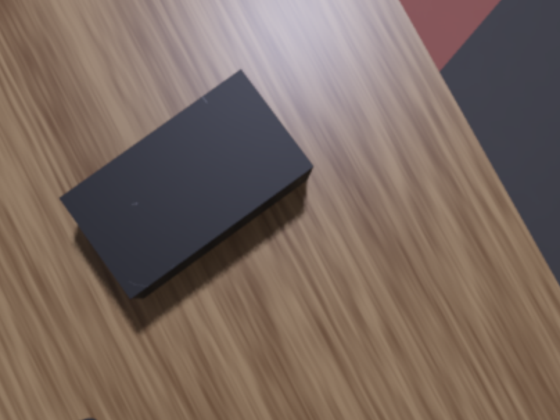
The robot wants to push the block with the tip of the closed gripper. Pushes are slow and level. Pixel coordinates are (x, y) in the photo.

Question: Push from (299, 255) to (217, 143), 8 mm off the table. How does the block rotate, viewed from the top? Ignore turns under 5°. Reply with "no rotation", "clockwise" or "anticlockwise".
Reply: anticlockwise

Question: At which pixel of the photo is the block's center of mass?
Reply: (190, 188)

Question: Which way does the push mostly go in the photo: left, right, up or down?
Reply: up
